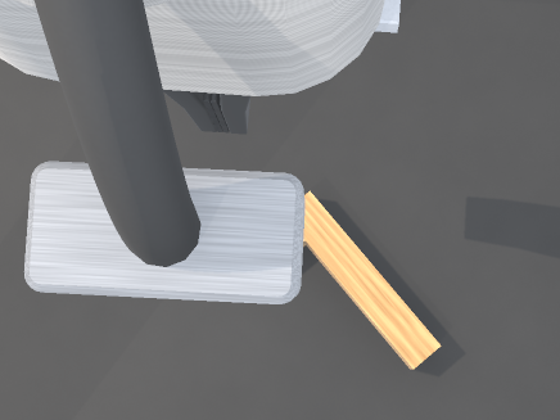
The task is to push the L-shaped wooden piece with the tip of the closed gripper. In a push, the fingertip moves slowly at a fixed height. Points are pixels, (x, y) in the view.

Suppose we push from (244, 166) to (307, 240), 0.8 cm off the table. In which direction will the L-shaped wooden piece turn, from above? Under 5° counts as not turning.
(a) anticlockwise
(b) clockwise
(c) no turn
c
